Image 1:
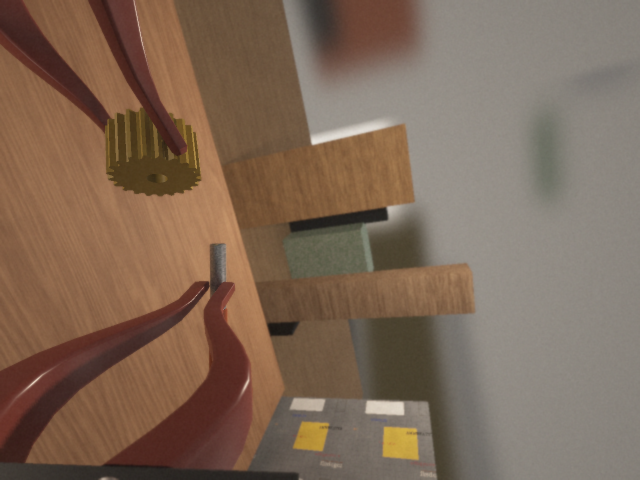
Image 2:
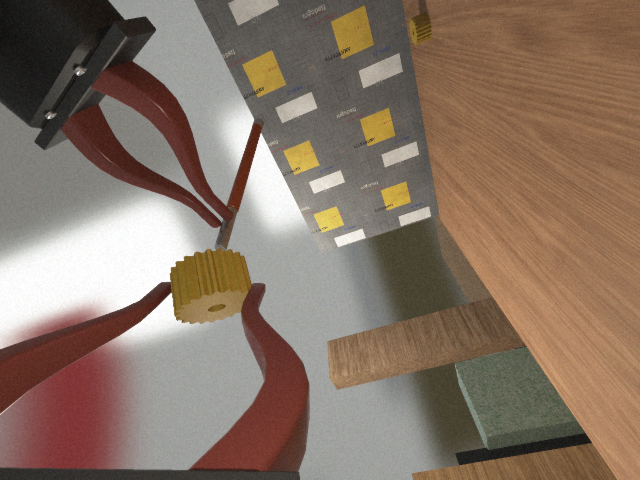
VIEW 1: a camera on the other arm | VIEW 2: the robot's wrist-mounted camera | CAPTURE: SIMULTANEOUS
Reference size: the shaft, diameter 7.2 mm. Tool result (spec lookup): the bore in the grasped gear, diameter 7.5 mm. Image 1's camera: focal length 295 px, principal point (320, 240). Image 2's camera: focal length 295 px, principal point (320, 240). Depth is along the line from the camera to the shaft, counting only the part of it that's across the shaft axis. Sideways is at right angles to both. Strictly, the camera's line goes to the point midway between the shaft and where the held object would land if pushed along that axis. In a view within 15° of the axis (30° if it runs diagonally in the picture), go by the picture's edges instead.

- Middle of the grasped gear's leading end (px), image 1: (157, 178)
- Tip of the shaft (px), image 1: (218, 243)
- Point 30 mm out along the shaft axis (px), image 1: (217, 177)
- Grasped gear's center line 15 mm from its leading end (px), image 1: (154, 146)
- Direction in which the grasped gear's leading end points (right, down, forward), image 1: [0.20, 0.95, -0.25]
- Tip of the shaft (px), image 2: (220, 248)
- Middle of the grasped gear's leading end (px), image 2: (209, 268)
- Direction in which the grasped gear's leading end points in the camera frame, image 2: [-0.34, -0.82, 0.47]
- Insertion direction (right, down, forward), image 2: [0.04, -0.79, 0.61]
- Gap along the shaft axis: 2.73 cm
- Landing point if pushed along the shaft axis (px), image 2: (223, 223)
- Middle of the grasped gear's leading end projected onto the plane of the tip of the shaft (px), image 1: (158, 245)
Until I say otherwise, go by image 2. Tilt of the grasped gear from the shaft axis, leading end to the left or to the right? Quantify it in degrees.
23° left
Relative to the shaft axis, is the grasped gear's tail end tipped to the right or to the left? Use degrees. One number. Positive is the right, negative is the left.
23
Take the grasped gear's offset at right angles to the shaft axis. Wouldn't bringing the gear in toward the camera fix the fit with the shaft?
No
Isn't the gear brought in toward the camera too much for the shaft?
Yes
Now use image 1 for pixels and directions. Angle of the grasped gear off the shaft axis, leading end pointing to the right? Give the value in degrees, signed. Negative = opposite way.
4
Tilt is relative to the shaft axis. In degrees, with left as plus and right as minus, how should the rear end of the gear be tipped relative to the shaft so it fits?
-4°
